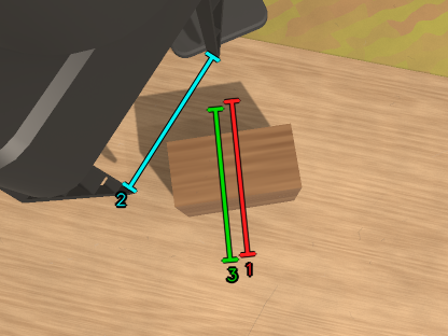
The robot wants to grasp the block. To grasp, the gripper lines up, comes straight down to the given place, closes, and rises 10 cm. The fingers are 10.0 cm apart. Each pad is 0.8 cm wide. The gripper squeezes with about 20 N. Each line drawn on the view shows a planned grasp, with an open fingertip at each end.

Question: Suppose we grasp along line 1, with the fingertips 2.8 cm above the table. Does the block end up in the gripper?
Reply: Yes.
